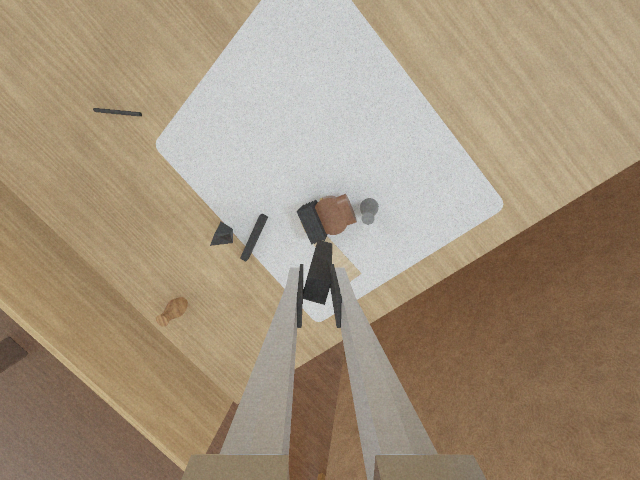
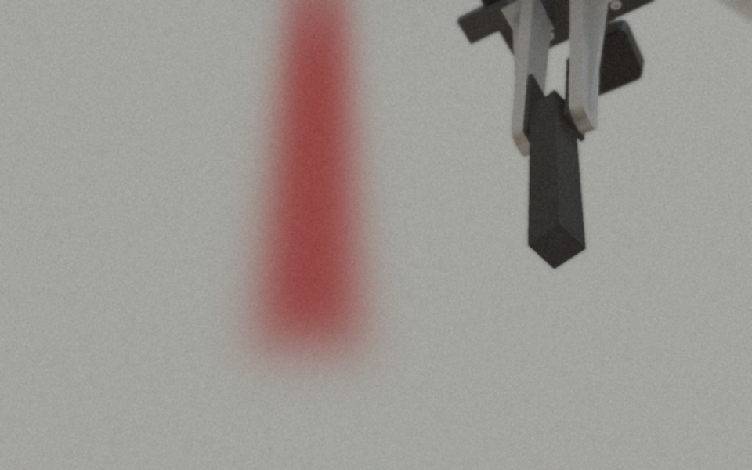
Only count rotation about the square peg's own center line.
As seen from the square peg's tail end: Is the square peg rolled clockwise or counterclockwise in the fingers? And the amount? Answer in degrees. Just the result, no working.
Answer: clockwise, 15°
